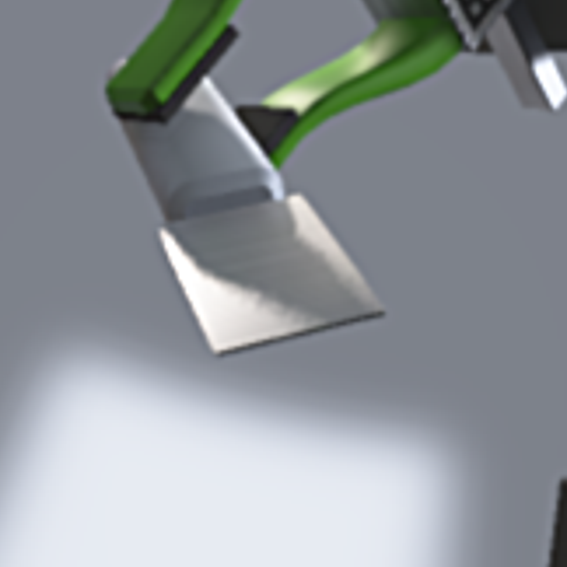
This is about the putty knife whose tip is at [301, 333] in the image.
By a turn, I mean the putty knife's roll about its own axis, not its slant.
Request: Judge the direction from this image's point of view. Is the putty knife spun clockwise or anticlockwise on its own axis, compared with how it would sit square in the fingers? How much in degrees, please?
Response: 31 deg clockwise
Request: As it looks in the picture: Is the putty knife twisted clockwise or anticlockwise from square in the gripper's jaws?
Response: clockwise
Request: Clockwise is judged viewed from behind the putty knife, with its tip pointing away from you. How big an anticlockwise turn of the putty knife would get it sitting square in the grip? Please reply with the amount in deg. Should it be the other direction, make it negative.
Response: -31
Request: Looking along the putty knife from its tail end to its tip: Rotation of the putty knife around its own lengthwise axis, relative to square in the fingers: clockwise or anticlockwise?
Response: anticlockwise
